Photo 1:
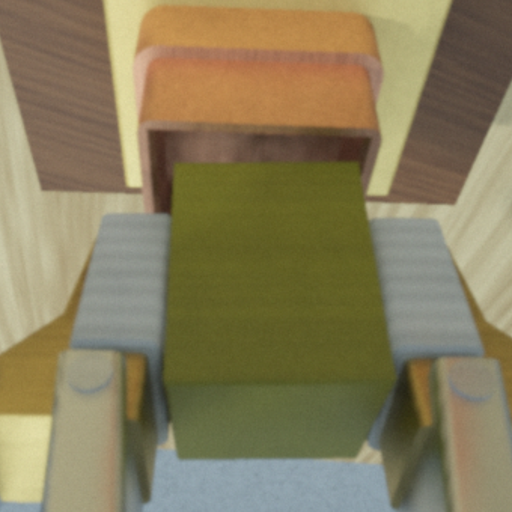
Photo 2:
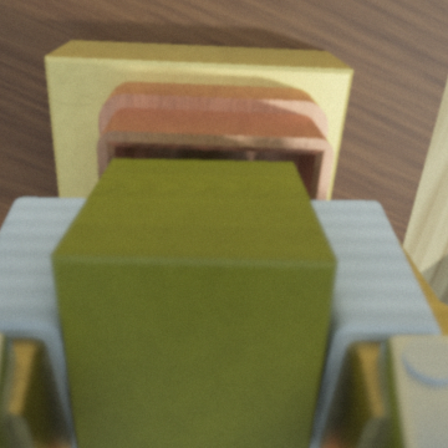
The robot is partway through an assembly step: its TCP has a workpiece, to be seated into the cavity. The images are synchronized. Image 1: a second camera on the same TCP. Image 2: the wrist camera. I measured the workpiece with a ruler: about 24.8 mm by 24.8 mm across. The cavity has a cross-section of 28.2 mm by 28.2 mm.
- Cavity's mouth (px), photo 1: [252, 209]
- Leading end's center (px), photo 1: [262, 217]
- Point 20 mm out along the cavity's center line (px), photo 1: [253, 321]
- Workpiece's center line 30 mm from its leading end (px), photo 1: [272, 407]
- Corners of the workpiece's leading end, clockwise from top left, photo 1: [177, 162], [354, 161], [330, 263], [186, 264]
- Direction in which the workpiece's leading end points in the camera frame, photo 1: [-0.01, -0.81, 0.58]
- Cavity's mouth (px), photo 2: [210, 244]
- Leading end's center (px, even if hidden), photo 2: [201, 242]
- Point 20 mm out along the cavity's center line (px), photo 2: [213, 318]
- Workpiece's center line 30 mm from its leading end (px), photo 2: [193, 361]
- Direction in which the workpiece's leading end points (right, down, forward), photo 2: [0.03, -0.49, 0.87]
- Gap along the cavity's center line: 1.0 mm
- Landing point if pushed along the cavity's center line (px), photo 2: [201, 239]
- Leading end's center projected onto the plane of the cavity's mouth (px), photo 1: [261, 212]

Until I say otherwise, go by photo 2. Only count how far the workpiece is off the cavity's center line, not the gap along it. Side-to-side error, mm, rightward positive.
-1.4 mm

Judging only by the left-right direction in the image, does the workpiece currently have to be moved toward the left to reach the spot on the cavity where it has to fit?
No

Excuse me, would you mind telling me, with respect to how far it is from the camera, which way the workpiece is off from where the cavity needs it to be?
Too near the camera

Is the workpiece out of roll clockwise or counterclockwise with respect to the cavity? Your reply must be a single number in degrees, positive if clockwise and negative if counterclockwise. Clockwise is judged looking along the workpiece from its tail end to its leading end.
-2

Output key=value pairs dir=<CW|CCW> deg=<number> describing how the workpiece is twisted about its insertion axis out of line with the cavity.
dir=CCW deg=2

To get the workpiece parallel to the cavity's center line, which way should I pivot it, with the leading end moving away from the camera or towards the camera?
Towards

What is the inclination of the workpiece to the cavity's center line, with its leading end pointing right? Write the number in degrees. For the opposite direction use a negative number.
1

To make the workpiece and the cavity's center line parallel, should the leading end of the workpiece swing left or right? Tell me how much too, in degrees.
Left, 1°

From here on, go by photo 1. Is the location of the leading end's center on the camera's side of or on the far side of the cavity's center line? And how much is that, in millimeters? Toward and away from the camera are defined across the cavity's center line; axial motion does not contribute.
Far side, 0.9 mm

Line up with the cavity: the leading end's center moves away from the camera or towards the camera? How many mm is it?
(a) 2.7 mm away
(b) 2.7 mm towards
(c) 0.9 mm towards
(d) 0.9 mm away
c
